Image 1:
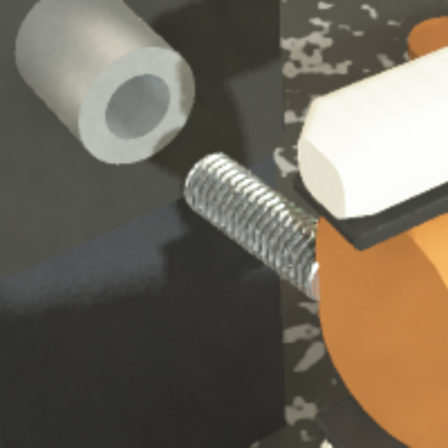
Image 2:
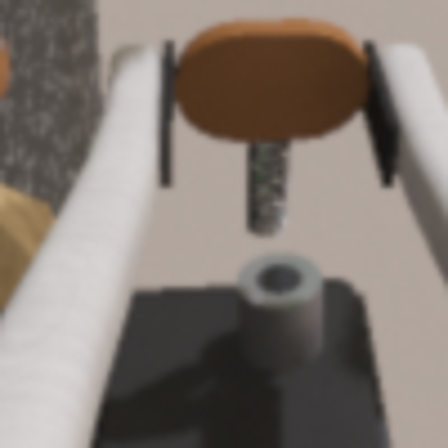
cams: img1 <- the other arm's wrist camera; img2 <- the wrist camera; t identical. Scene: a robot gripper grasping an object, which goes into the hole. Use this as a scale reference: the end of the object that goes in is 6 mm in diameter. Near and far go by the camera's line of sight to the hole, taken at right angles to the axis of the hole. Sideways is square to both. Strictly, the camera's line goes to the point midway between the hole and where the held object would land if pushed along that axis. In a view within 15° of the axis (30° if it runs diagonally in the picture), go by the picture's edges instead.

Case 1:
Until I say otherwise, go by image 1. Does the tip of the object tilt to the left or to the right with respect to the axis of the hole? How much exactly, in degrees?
7 degrees left
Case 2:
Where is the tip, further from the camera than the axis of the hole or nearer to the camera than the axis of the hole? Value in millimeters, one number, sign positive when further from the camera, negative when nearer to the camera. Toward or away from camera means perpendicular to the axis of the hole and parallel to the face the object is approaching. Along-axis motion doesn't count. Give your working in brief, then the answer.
Image 1: tip at (207, 180), hole at (138, 107)
Image 2: tip at (265, 224), hole at (279, 279)
Let g be the gap along the axis, d the offset away from image 1's camera, and s the offset to the right in image 1
s ≈ -0.2 mm
In image 1 it looks 9.2 mm out along the axis: 0.69 g + 0.72 d = 9.2
In image 2 it looks 8.1 mm out along the axis: 0.76 g - 0.34 d - 0.55 s = 8.1
Solving: g = 11.4 mm, d = 1.9 mm
So: 1.9
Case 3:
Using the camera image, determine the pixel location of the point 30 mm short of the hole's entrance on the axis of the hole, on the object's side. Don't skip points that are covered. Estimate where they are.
(317, 288)
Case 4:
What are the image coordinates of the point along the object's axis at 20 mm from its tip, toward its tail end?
(353, 286)
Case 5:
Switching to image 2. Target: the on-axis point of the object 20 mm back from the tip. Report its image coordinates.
(269, 117)
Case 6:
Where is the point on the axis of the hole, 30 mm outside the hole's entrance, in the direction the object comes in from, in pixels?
(273, 112)
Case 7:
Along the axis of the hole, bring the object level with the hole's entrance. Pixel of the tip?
(267, 283)
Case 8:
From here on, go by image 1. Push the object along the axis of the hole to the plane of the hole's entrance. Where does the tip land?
(146, 118)
